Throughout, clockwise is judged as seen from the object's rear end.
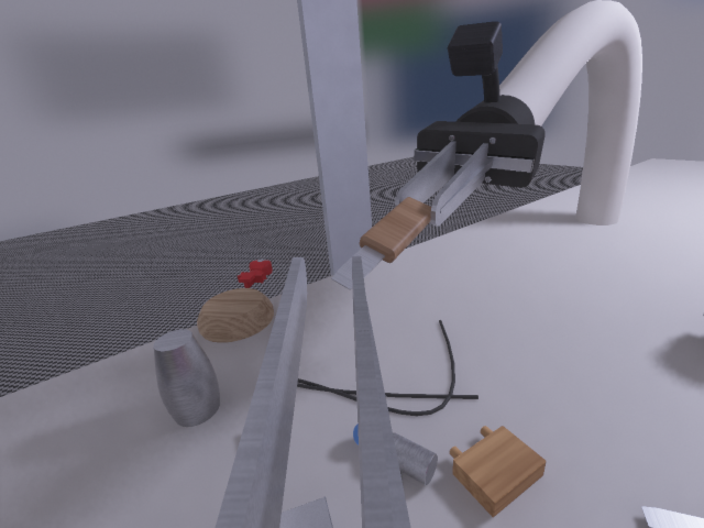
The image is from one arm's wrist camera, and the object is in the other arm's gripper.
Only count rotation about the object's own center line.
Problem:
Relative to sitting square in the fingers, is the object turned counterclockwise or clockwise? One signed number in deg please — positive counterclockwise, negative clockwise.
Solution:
16
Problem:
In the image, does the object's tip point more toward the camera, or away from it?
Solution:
Toward
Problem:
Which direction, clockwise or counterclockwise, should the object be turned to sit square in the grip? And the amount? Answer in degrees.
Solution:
Clockwise, 16°
